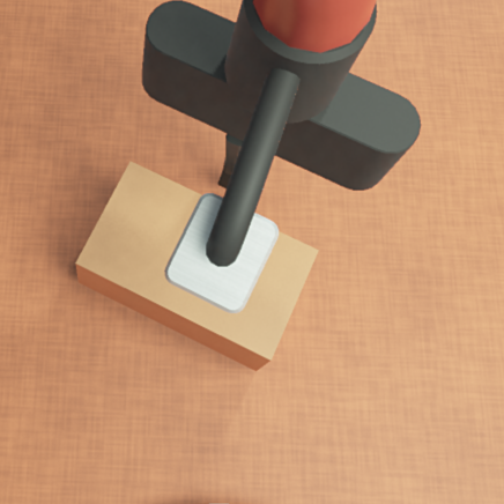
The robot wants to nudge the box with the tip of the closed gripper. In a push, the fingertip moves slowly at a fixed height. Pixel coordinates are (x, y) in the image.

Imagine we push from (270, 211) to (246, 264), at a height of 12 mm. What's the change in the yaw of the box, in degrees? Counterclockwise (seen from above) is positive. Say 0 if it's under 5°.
-13
